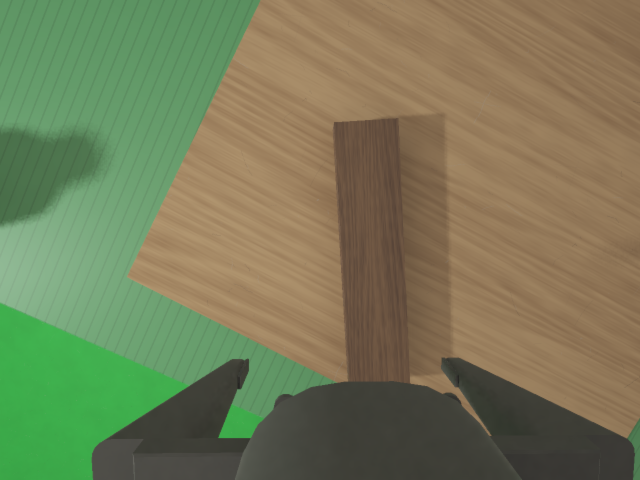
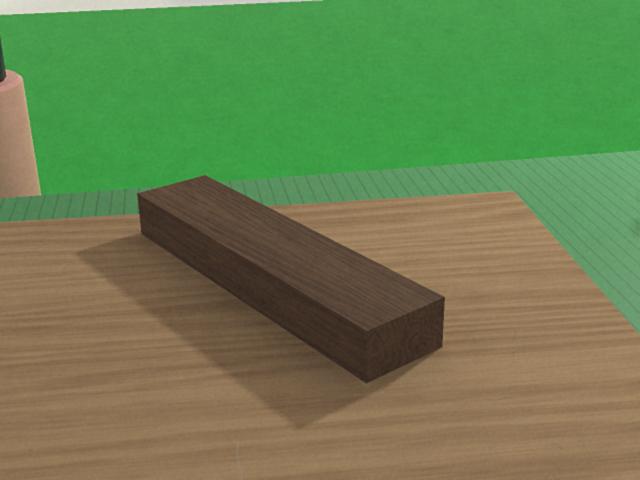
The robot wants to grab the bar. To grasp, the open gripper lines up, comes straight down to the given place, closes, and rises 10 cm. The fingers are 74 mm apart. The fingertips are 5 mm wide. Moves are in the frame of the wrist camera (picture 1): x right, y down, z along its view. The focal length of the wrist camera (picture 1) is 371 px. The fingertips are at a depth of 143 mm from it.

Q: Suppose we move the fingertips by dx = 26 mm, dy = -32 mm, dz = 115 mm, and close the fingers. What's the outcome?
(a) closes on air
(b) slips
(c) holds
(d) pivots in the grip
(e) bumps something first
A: c
